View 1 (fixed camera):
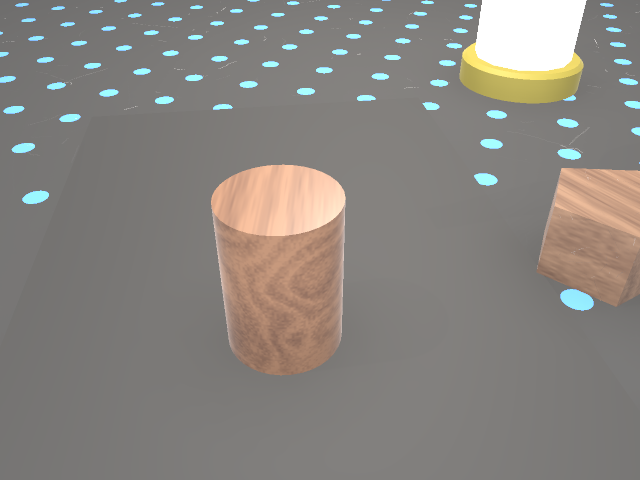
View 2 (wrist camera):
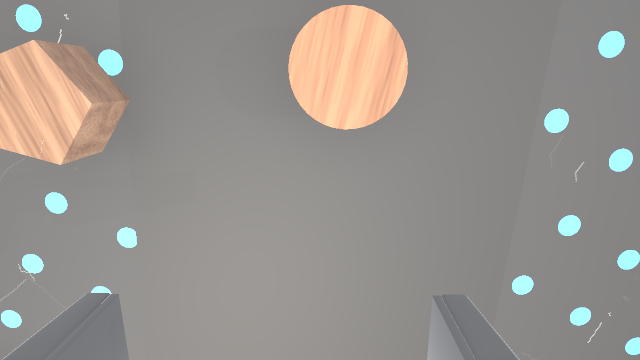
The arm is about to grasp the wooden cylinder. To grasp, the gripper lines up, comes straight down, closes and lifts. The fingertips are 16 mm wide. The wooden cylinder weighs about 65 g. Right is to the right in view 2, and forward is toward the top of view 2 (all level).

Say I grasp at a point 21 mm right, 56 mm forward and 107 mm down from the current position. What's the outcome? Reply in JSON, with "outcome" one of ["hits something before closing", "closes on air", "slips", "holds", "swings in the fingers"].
{"outcome": "holds"}
